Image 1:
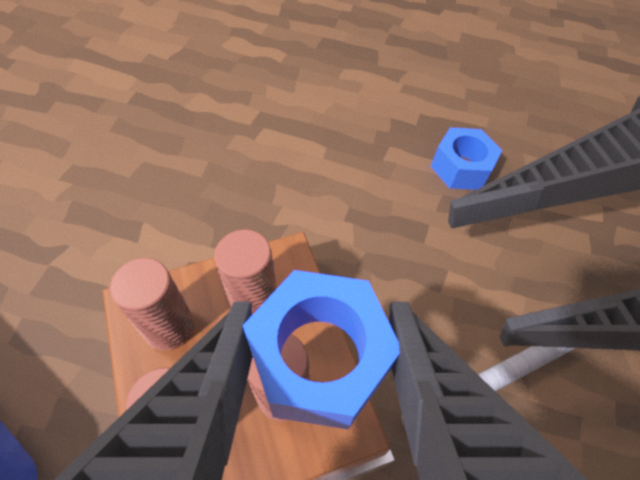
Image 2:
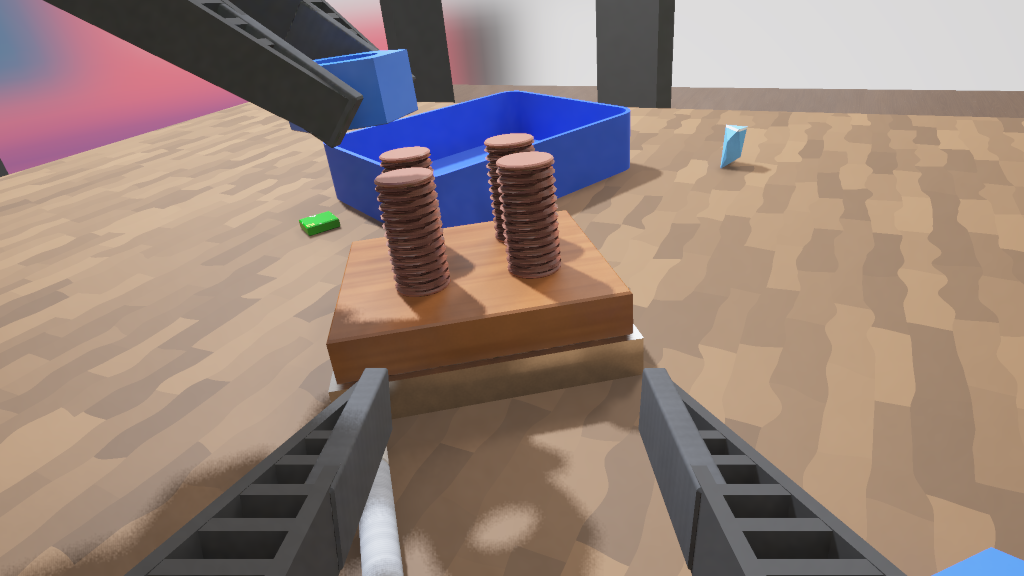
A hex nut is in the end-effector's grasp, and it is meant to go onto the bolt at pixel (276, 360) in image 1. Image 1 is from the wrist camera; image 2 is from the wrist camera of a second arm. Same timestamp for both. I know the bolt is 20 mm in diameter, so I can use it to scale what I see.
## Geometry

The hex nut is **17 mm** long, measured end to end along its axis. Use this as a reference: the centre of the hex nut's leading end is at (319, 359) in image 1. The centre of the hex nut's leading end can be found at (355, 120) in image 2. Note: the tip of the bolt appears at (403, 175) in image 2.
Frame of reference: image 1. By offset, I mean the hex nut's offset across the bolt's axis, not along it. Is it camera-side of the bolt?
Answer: Yes.
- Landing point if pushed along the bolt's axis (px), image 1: (319, 381)
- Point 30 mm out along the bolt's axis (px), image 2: (385, 78)
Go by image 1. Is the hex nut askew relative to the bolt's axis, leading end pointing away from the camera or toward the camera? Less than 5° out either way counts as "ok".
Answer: ok
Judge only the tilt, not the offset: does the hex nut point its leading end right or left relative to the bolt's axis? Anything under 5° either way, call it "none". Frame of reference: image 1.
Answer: none
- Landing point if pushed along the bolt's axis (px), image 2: (369, 187)
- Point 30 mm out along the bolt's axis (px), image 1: (268, 322)
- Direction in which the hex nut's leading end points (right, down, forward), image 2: [0.12, 0.89, 0.43]
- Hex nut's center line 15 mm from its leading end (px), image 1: (321, 340)
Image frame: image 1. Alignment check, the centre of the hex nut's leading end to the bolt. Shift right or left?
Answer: Left
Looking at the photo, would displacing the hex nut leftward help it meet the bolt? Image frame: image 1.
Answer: Yes
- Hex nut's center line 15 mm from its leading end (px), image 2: (342, 66)
